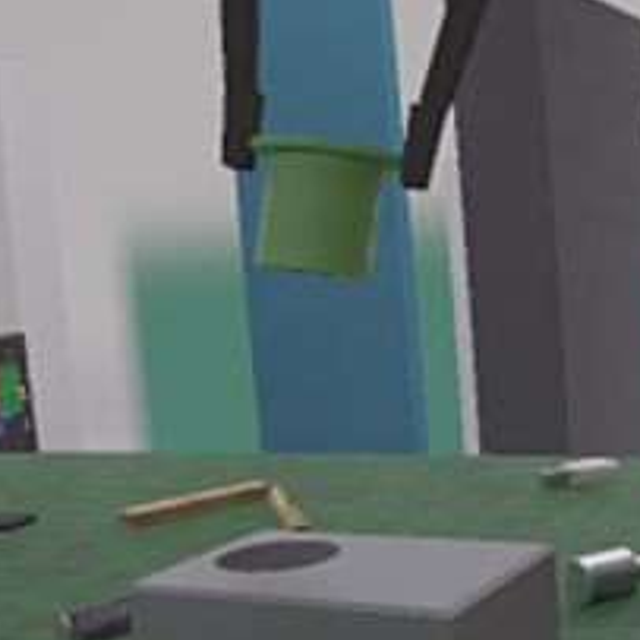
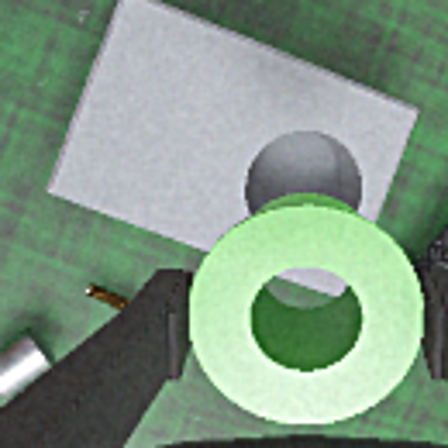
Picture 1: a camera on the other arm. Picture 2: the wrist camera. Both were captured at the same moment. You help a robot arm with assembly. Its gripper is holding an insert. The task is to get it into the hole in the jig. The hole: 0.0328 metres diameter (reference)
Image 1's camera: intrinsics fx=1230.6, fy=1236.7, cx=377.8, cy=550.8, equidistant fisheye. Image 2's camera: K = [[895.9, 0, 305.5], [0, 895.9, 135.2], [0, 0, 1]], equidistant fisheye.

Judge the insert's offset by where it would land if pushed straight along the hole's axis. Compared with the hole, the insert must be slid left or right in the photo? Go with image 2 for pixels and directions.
Right
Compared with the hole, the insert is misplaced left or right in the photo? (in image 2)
Left
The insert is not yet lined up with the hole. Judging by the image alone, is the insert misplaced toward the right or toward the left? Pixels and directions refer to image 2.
Toward the left
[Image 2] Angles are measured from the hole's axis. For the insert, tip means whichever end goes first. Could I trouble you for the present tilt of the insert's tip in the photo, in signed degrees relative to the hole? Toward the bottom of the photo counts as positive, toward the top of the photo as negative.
-5°
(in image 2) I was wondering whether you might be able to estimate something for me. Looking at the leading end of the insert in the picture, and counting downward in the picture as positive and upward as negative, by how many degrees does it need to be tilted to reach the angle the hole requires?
+5°
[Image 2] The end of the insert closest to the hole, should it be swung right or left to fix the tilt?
It should be swung left.
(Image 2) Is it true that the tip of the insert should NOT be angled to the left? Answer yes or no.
no
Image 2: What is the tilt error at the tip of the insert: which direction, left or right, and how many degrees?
Right, 12°
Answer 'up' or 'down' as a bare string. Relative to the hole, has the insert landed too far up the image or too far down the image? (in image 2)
down
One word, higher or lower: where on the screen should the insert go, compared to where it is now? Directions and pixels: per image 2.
higher
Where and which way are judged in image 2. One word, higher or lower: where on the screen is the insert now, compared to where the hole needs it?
lower
